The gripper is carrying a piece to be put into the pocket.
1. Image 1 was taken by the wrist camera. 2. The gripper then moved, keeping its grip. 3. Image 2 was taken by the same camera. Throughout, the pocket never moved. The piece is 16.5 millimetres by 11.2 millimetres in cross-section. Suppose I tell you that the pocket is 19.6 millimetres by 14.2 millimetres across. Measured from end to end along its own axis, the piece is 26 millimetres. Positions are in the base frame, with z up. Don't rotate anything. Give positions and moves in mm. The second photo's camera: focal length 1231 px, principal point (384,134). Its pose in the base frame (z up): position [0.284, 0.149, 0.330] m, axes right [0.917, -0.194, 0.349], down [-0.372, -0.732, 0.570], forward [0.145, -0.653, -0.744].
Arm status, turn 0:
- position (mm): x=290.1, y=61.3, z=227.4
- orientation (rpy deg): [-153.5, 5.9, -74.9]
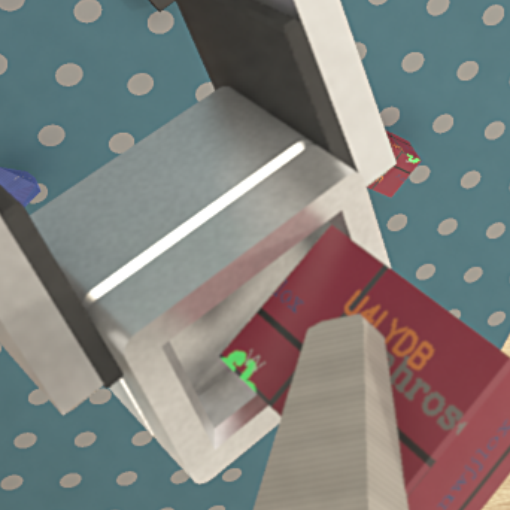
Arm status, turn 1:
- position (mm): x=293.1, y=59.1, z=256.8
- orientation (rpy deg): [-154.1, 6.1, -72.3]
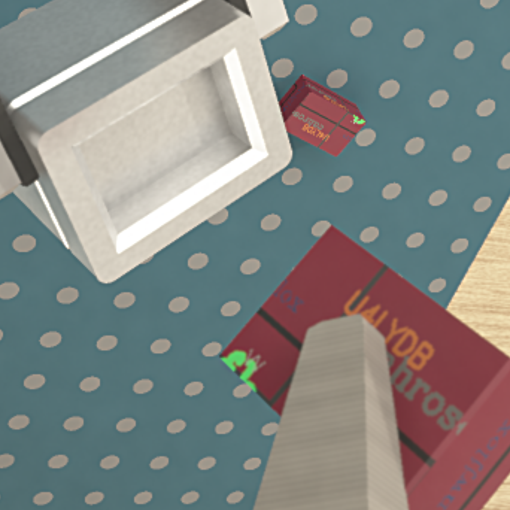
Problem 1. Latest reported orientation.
[-154.1, 6.1, -72.3]
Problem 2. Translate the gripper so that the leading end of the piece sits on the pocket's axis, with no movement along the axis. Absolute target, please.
x=296.9, y=61.3, z=255.5
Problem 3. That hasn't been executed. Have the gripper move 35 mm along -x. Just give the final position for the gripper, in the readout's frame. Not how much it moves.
x=258.1, y=59.1, z=256.8
